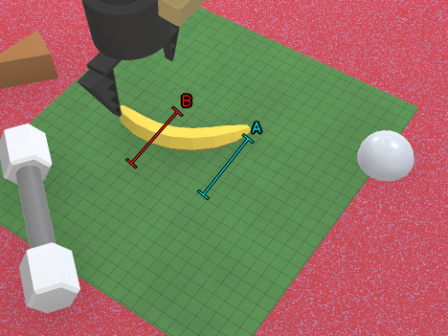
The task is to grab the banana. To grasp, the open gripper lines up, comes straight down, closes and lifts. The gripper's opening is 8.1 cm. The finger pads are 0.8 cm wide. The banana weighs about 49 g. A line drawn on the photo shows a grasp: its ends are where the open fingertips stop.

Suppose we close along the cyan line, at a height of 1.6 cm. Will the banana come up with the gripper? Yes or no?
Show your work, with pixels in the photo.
Open fingertips: (203, 194) and (248, 138)
Way in: clear.
Between the pads: nothing. They close 1.1 cm to the side of it.
Answer: No
